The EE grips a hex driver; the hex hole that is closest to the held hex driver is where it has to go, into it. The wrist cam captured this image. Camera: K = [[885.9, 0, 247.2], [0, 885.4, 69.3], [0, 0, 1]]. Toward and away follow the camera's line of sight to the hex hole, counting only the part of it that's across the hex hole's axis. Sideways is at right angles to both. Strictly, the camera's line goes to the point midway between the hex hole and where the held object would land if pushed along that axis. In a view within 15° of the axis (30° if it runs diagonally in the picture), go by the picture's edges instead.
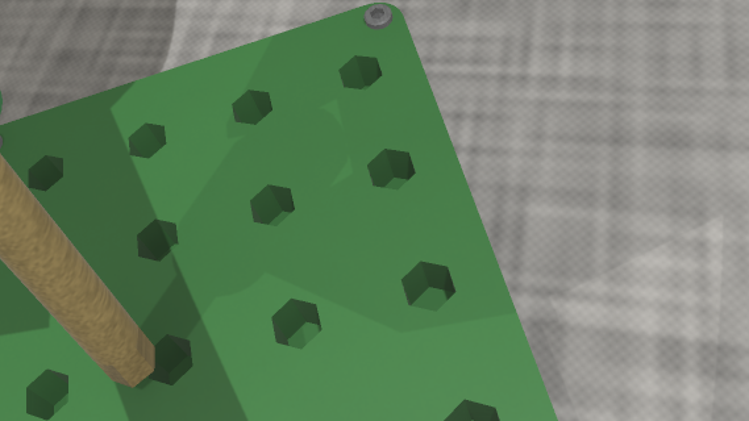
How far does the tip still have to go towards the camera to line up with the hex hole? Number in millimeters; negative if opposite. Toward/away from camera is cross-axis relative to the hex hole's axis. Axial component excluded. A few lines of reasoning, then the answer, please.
Tip at (134, 364), hex hole at (169, 359)
Gap along the axis ≈ 1.6 mm
Pushed straight in, it lands at (137, 367)
Its miss has a component of 18.7 px further from the camera
Scale that way ≈ 4.53 px/mm
Offset = 18.7 / 4.53 = 4.1 mm
Answer: 4.1
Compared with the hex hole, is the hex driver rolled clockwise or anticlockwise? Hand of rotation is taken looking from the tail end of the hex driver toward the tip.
Clockwise
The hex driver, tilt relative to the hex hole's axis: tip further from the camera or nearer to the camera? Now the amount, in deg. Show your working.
If it were straight, the hex driver would be seen about 31° from end-on
It's seen about 37° from end-on
Its tail end leans 37 - 31 = 6° further from the camera, so its tip points nearer to the camera
Answer: Nearer, 6 deg
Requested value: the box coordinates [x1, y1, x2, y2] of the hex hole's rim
[146, 334, 192, 384]
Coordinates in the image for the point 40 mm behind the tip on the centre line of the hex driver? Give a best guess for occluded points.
(37, 251)
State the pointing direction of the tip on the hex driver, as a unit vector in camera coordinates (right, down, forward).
[0.31, 0.68, 0.66]
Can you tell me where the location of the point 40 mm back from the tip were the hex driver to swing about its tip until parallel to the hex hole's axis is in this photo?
(35, 277)
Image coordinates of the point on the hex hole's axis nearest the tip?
(166, 356)
